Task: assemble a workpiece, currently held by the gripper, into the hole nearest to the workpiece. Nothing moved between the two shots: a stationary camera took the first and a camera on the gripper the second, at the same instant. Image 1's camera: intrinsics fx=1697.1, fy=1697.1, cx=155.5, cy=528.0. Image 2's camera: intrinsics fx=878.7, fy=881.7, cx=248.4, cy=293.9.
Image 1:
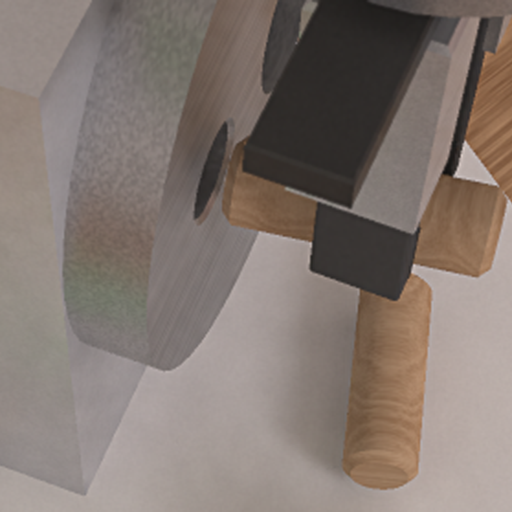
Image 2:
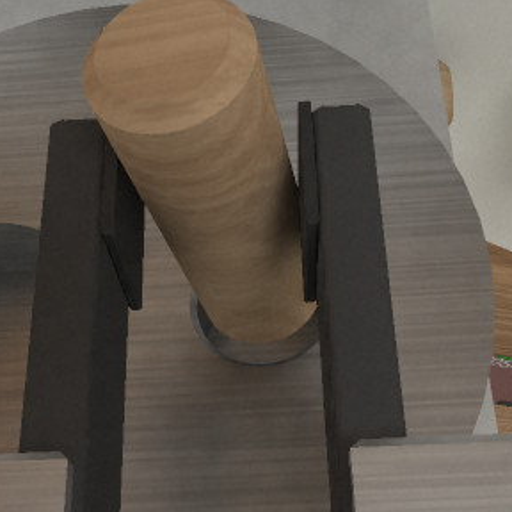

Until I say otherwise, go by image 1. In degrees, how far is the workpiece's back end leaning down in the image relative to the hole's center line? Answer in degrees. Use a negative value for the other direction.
-6
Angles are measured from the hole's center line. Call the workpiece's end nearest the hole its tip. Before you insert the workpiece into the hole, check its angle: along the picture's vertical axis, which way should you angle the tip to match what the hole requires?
Up
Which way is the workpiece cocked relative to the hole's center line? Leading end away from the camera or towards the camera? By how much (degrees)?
4 degrees towards
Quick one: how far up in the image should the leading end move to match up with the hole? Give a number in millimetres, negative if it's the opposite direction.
0.1
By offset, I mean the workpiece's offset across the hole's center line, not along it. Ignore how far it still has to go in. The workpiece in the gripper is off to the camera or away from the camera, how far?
To the camera, 1.0 mm.
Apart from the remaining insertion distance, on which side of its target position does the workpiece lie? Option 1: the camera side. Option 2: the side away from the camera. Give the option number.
1
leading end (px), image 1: [230, 178]
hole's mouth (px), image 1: [214, 172]
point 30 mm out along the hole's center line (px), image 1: [364, 220]
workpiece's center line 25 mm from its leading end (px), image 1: [360, 205]
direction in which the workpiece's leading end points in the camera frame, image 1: [-0.97, -0.23, 0.12]
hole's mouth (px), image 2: [260, 300]
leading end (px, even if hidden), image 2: [264, 293]
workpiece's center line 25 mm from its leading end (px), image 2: [225, 198]
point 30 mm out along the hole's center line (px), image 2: [244, 183]
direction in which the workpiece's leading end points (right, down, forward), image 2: [0.20, 0.45, 0.87]
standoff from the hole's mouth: 3.5 mm
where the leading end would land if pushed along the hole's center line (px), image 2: [265, 304]
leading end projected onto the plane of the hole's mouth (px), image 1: [213, 172]
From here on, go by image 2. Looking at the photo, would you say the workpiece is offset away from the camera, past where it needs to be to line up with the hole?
No
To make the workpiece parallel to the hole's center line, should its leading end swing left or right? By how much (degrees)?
7 degrees left
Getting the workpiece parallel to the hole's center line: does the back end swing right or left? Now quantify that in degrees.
7 degrees right
